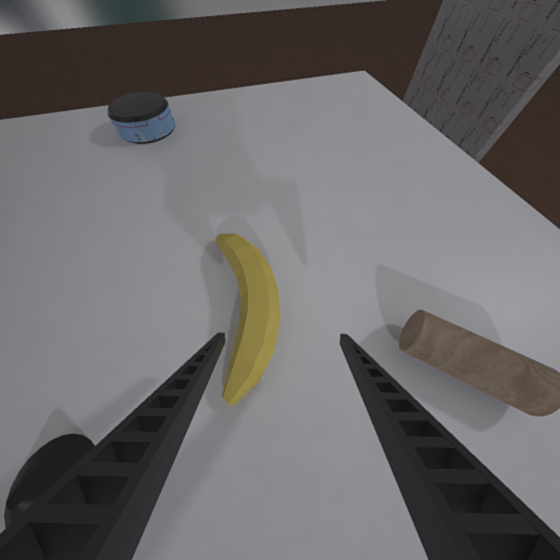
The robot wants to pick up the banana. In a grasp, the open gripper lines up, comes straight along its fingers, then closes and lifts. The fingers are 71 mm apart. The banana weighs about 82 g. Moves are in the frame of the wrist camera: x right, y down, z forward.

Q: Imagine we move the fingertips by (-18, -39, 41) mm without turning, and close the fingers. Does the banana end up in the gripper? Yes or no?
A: No
